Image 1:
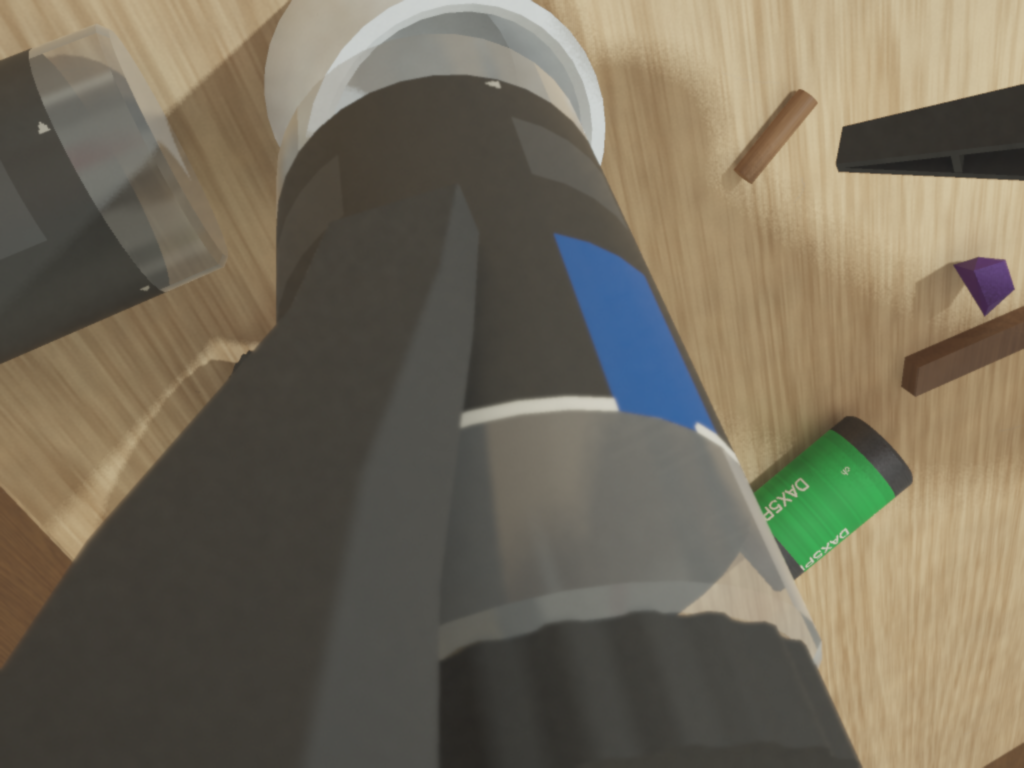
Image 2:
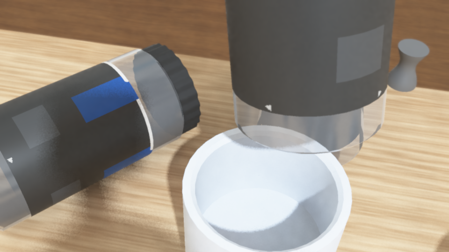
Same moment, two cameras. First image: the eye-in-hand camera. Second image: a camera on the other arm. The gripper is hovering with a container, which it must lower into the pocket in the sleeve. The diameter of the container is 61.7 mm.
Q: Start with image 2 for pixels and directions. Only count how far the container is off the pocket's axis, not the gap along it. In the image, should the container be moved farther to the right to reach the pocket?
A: No
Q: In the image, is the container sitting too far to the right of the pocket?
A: Yes
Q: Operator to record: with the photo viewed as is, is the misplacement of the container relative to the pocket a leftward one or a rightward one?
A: Rightward
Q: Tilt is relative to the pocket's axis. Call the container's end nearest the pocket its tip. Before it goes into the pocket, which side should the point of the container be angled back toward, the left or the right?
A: It should be angled back toward the left.
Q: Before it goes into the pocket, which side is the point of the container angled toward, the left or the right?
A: It's angled toward the right.
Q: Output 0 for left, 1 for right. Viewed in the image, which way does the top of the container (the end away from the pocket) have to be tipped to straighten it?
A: 1
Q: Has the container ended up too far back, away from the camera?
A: Yes
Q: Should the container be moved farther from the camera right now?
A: No
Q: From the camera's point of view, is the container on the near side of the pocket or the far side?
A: The far side.
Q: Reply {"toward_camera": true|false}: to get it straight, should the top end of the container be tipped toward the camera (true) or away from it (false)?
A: {"toward_camera": true}
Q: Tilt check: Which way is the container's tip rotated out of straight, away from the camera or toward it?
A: The tip is rotated 14° toward the camera.
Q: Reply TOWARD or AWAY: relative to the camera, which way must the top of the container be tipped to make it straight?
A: TOWARD
